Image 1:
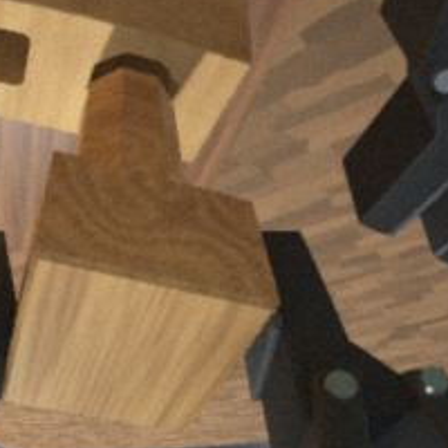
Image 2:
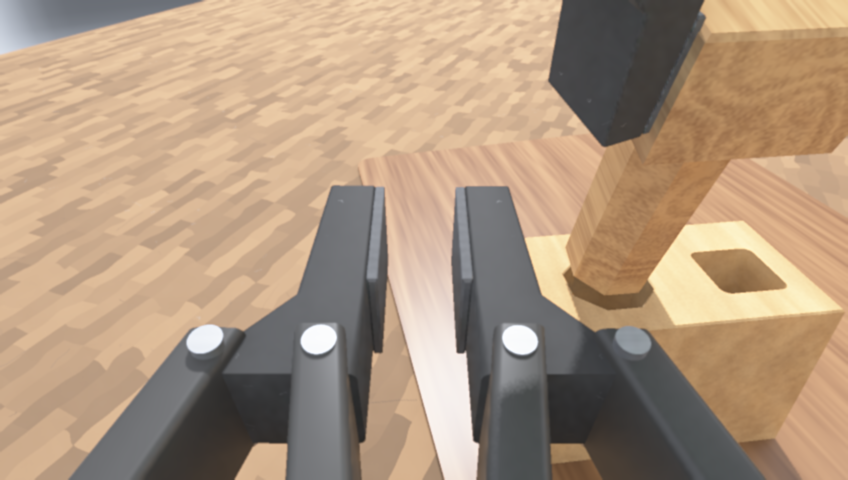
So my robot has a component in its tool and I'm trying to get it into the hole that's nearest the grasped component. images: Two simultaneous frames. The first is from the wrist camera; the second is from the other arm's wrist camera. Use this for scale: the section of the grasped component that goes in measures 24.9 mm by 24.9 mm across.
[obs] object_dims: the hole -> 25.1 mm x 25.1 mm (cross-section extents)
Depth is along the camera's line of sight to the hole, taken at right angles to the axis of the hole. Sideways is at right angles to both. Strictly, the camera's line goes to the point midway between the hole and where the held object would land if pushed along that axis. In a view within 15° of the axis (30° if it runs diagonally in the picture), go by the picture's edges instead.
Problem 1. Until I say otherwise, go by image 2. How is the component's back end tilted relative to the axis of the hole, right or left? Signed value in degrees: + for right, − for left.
9.6
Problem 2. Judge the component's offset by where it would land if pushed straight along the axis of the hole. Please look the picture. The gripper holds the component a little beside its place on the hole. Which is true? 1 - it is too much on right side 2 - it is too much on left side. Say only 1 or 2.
2
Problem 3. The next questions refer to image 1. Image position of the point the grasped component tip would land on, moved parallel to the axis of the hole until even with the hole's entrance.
(129, 94)
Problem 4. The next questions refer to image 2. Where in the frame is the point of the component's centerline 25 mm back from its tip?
(635, 210)
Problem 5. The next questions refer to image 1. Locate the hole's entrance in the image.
(131, 88)
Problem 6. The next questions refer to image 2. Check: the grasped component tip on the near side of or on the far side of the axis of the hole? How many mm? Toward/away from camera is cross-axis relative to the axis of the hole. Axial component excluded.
2.5 mm to the far side
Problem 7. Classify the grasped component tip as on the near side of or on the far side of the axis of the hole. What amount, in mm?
2.5 mm to the far side
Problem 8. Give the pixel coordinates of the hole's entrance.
(607, 280)
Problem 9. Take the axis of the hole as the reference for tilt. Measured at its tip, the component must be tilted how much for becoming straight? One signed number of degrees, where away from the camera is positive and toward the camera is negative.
-18.4°
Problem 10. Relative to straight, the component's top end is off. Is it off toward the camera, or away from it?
toward
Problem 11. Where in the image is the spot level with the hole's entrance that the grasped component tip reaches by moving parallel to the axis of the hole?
(604, 275)
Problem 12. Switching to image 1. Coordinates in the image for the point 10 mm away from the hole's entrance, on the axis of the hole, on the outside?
(128, 112)
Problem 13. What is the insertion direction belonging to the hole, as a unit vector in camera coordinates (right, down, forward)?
[0.10, -0.88, 0.46]
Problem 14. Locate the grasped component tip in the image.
(127, 107)
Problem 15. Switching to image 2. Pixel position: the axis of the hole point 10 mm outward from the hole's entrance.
(613, 254)
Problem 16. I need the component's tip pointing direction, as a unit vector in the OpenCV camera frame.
[-0.02, 0.58, 0.81]
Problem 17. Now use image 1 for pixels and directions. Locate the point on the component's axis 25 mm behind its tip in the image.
(127, 150)
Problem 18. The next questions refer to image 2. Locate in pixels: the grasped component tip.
(607, 260)
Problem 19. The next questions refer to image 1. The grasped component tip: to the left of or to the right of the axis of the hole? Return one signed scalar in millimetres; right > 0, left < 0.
-0.5
